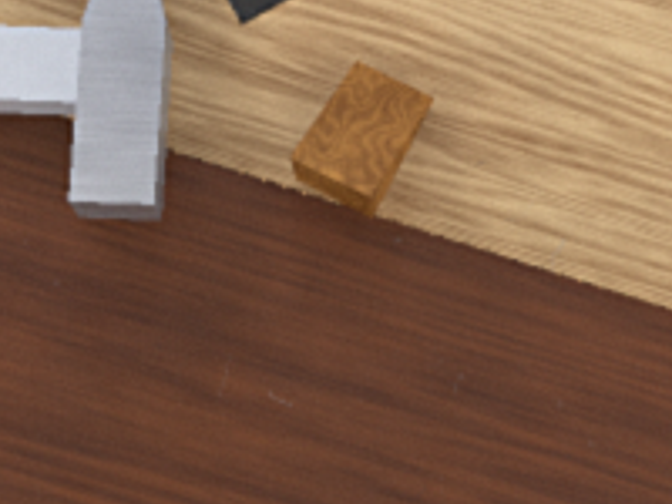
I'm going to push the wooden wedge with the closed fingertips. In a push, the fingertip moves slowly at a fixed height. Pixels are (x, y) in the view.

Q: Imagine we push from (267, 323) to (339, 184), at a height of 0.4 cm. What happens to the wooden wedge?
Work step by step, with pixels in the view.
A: In the view, it goes mostly up.
The center of mass is at (355, 148). Projected to the push's height, it's at (356, 153).
The push's line passes through the center of mass.
Pushing up, through the center of mass, slides it with almost no turn.
Answer: It slides along with almost no turn.
